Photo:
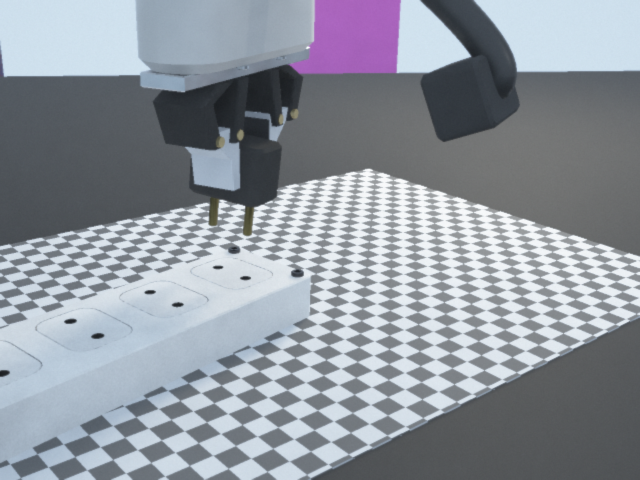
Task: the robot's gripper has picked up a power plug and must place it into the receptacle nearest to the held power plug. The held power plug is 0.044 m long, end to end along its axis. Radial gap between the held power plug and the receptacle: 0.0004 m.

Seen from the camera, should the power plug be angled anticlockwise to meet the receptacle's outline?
No
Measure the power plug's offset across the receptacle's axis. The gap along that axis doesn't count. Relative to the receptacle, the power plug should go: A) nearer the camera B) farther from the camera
A
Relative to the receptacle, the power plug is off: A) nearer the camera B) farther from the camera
B
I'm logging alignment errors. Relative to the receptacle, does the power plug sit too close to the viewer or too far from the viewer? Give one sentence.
It sits too far from the viewer.
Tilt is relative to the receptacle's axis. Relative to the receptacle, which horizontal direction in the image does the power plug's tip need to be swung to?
Right
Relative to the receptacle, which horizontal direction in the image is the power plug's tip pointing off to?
Left
